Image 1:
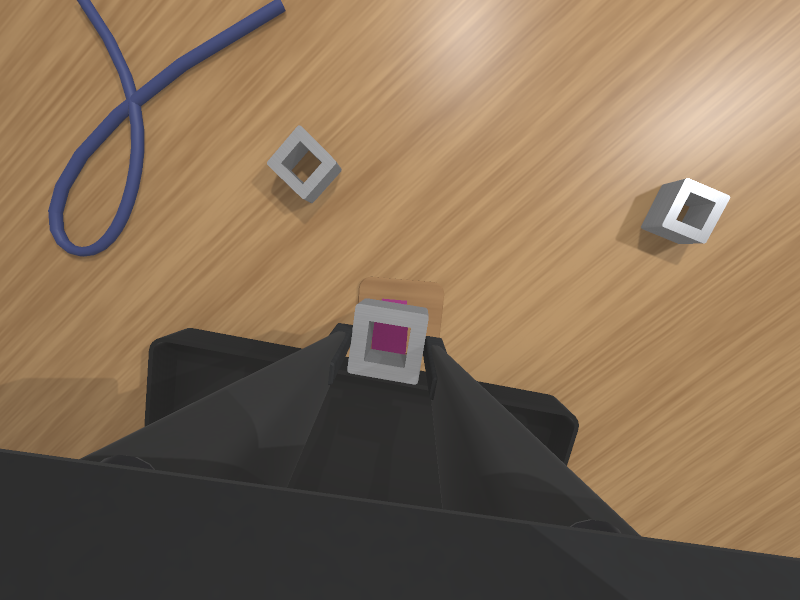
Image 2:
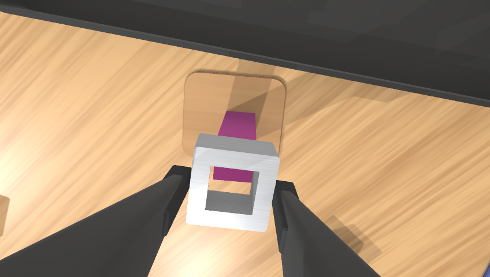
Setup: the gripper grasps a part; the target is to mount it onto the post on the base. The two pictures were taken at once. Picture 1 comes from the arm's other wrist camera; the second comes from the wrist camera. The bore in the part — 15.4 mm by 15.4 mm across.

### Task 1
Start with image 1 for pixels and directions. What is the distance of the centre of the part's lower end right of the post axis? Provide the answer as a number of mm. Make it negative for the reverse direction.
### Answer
+0.5

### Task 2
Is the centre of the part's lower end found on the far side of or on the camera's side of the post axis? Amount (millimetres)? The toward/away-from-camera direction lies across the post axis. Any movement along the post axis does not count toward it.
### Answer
Camera's side, 2.6 mm

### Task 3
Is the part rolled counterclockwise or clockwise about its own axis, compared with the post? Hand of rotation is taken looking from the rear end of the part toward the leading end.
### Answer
Clockwise

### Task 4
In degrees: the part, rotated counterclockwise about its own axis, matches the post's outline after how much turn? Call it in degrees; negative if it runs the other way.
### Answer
+4
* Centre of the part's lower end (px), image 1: [391, 334]
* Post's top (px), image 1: [389, 337]
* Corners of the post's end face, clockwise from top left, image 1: [373, 318], [408, 321], [405, 355], [371, 352]
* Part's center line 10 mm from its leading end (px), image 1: [388, 340]
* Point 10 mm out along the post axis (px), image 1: [388, 344]
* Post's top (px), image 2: [234, 162]
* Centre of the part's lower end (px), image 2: [231, 172]
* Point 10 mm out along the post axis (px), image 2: [233, 172]
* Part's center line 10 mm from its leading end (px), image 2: [231, 184]
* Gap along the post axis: 4.1 mm
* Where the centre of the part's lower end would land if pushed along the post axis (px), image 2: [232, 168]
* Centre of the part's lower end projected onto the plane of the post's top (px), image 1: [391, 331]

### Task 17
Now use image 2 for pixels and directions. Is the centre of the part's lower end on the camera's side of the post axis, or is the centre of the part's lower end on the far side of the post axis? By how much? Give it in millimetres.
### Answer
Far side, 2.6 mm

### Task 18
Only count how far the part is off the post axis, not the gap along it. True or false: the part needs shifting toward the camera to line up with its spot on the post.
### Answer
True
